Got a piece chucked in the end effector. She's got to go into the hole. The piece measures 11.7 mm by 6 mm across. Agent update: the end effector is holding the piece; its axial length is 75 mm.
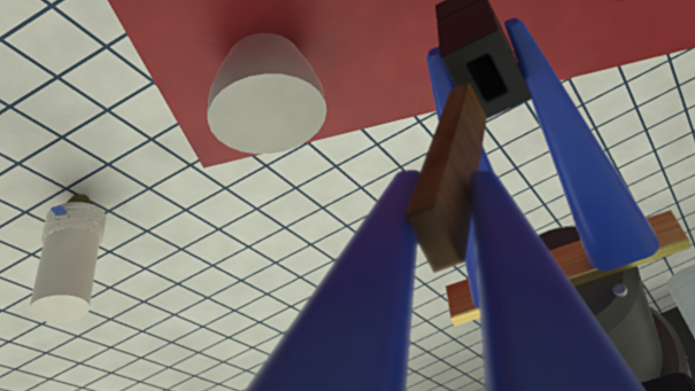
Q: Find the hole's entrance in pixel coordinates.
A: [487, 78]

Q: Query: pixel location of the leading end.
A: [468, 103]

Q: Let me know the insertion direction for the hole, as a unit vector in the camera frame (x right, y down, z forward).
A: [0.00, -0.35, 0.94]

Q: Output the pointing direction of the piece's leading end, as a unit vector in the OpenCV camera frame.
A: [0.15, -0.24, 0.96]

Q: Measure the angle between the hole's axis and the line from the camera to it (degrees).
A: 22.4

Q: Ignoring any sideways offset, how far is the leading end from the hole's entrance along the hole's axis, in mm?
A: 9.5 mm

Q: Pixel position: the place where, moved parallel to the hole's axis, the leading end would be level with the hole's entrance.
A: [466, 90]

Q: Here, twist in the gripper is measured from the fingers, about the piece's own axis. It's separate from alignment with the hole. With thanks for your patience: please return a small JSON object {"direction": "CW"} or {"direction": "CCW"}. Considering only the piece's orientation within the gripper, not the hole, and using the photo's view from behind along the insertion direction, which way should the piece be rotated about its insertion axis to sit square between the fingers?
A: {"direction": "CW"}

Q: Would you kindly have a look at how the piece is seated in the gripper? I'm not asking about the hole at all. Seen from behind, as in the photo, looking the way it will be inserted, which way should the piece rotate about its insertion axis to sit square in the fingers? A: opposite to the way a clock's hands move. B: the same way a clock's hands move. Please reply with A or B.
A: B

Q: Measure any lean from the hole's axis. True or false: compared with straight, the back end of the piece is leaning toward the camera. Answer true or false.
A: true

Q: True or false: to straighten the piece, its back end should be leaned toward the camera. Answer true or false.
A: false

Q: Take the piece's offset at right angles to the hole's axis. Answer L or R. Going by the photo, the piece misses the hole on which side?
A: L

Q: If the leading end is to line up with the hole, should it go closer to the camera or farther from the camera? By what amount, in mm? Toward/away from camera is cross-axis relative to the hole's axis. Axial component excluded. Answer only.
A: 2.5 mm closer

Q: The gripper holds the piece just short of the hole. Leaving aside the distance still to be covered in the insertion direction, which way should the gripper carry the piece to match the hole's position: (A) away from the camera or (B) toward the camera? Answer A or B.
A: B
